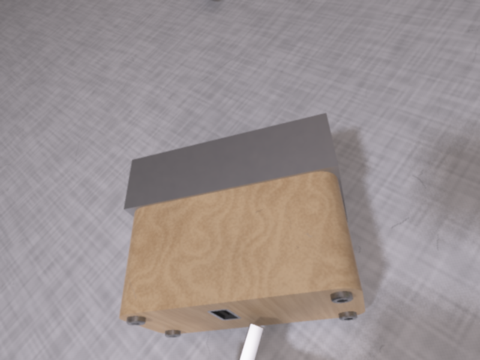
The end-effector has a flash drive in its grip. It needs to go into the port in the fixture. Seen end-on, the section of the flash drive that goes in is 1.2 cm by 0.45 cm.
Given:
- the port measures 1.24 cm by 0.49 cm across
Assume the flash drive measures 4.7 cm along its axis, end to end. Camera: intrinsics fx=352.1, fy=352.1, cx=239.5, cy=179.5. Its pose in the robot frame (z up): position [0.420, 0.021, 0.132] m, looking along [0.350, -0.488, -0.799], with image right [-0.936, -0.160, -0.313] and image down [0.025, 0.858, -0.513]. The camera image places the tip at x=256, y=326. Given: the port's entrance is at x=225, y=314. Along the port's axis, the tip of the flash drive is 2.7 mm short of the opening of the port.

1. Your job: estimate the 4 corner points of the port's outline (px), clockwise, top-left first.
x=209, y=311, x=225, y=309, x=239, y=318, x=224, y=319

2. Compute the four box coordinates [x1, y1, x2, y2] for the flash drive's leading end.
[249, 322, 264, 329]

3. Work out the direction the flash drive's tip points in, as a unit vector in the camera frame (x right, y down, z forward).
[0.32, -0.86, 0.40]

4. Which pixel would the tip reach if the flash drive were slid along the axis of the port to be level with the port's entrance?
x=256, y=317

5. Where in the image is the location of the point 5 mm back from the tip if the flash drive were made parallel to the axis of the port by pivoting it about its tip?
x=257, y=343

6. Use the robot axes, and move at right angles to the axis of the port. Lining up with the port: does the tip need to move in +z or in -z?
+z

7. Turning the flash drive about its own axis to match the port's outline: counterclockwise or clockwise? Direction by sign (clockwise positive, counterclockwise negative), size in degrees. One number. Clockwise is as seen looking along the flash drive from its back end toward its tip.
-19

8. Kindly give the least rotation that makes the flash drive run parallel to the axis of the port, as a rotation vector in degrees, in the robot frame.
[1, 0, 22]

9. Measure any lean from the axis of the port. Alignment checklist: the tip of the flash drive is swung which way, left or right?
right

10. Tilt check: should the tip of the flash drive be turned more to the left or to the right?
left

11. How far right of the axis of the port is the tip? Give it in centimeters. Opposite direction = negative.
0.97

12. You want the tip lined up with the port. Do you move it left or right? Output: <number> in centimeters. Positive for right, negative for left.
-0.97

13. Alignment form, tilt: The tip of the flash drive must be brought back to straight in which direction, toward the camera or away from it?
The tip must be brought back 8° away from the camera.

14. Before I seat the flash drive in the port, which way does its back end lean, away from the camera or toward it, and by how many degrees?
Away from the camera, by 8 degrees.

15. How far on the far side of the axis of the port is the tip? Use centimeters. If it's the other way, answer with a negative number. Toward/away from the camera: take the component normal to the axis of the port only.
0.49

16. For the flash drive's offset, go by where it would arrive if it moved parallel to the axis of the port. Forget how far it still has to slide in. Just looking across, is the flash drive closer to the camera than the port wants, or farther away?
farther away
